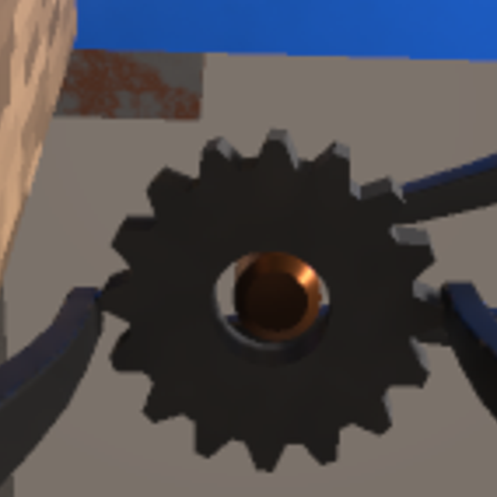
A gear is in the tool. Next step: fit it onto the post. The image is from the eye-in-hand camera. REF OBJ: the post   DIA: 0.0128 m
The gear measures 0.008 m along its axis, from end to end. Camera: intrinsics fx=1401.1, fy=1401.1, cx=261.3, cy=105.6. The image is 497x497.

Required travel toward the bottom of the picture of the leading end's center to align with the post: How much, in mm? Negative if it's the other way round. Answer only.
4.7

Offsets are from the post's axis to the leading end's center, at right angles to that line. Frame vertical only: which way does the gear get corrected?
Toward the bottom

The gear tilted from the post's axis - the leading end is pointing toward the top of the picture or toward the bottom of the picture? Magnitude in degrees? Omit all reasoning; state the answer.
2° up

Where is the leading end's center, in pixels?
(273, 290)

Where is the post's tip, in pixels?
(277, 301)

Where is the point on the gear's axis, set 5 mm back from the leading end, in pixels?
(271, 301)

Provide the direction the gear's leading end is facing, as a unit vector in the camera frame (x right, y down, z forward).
[0.06, -0.17, 0.98]

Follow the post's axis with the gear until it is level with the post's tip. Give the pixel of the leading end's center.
(273, 269)
